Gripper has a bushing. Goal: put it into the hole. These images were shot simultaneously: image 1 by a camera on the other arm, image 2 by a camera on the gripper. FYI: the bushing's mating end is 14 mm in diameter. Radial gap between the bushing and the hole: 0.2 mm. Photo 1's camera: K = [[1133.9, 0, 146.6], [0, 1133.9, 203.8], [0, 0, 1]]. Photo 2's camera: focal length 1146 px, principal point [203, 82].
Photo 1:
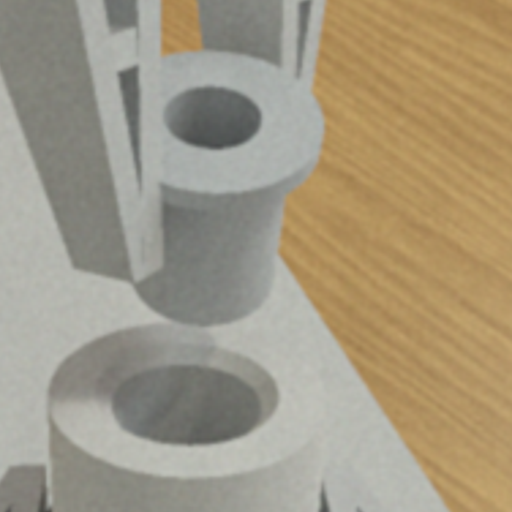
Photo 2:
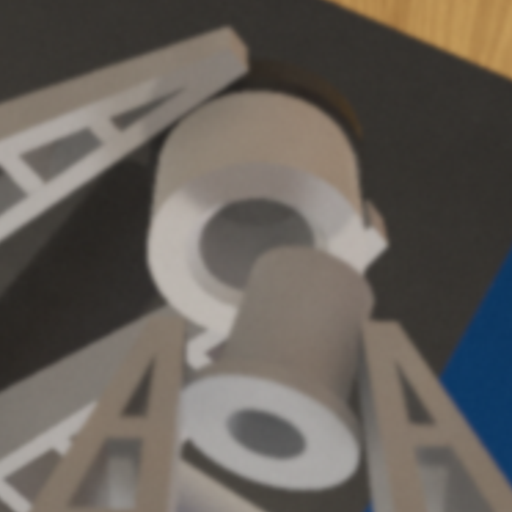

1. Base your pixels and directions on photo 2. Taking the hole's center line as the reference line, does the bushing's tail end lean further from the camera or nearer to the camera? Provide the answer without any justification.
Further

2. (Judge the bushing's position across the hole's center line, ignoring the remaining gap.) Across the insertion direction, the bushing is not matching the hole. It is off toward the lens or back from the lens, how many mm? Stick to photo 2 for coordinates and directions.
Toward the lens, 2.3 mm.

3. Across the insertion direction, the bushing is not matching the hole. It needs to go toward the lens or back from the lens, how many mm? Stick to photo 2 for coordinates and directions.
Back from the lens, 2.3 mm.

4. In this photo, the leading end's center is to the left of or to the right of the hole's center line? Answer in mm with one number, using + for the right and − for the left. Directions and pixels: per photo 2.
+6.2

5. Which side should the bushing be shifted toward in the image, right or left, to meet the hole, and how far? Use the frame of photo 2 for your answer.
Left, 6.2 mm

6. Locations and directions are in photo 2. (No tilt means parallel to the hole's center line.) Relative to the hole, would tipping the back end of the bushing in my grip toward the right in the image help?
Yes

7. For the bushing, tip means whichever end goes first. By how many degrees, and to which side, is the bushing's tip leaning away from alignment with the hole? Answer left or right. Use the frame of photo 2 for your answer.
16 degrees, right
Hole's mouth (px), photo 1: [186, 391]
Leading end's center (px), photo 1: [201, 270]
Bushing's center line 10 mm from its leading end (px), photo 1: [207, 196]
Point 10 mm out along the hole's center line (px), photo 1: [188, 298]
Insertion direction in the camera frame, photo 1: [0.00, 0.91, 0.40]
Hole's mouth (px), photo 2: [257, 254]
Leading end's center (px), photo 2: [311, 288]
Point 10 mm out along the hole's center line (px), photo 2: [257, 308]
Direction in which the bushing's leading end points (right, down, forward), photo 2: [0.31, -0.64, 0.71]
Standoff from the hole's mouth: 9.6 mm
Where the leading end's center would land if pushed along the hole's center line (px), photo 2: [307, 237]
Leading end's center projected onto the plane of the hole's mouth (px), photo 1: [199, 355]

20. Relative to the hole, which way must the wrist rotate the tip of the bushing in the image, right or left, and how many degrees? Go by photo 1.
Right, 2 degrees
